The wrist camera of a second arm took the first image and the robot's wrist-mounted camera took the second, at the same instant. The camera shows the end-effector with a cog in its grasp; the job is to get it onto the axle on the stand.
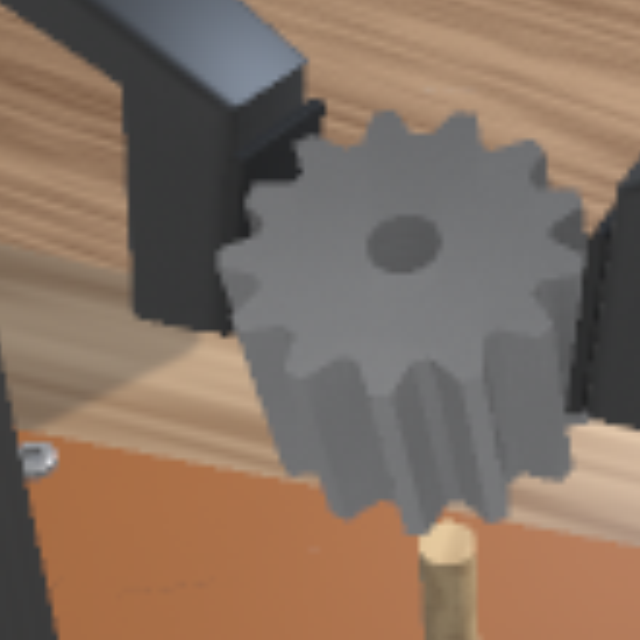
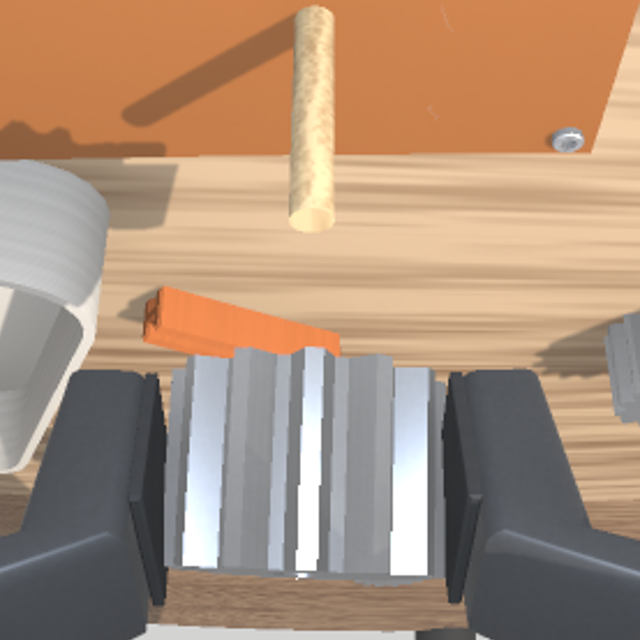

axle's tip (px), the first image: [446, 543]
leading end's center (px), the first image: [437, 393]
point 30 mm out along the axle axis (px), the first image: [436, 340]
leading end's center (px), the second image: [308, 381]
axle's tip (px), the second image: [311, 220]
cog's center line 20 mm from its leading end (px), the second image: [302, 548]
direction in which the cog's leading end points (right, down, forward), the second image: [0.02, -0.93, 0.38]
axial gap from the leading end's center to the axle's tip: 0.0227 m
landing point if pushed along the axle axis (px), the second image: [309, 220]
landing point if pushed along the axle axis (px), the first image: [444, 542]
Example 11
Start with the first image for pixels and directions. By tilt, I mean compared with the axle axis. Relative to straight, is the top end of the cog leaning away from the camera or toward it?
It leans 9 degrees toward the camera.
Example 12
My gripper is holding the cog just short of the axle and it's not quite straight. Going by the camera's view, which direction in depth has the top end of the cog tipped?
Toward the camera
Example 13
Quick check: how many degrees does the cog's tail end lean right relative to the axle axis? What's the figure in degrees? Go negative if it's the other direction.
-6
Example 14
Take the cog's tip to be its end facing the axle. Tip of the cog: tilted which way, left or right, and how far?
6° to the right
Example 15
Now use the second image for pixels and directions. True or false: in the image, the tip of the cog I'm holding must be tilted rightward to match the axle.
False
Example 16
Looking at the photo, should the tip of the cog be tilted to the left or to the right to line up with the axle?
To the left.
